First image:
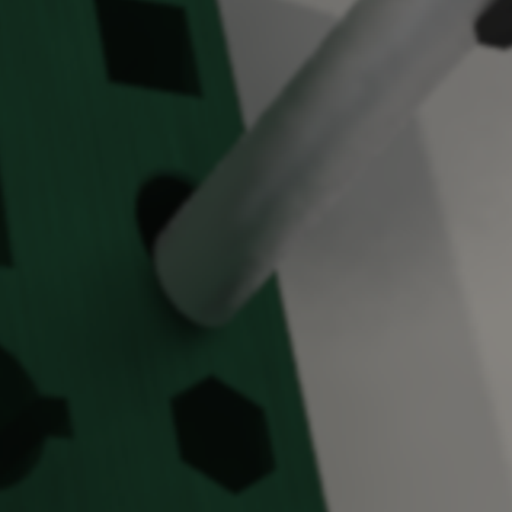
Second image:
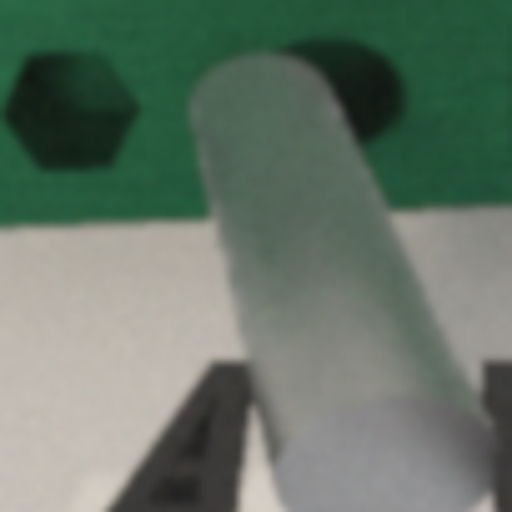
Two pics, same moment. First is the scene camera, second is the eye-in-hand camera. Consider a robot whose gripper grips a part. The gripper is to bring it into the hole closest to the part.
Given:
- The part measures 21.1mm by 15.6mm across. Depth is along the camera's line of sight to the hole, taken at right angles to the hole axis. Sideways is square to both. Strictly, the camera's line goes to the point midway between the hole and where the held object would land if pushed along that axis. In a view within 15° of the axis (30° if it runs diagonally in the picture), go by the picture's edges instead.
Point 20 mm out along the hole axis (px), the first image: (244, 172)
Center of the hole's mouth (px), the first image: (183, 229)
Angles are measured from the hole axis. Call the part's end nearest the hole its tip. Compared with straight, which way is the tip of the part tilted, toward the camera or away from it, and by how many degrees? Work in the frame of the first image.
Toward the camera, 4.6°
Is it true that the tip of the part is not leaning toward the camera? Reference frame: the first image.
No
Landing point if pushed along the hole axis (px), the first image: (191, 279)
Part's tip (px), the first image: (195, 275)
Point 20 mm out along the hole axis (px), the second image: (330, 148)
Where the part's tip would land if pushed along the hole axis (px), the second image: (260, 101)
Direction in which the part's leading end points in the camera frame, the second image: [-0.17, -0.32, 0.93]
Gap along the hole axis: 1.4 mm
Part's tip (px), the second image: (260, 104)
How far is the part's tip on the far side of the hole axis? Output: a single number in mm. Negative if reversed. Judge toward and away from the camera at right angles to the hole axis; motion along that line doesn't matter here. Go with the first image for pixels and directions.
-6.7
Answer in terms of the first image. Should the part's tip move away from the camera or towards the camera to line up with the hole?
Away
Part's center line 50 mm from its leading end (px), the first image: (351, 96)
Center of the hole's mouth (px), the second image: (326, 100)
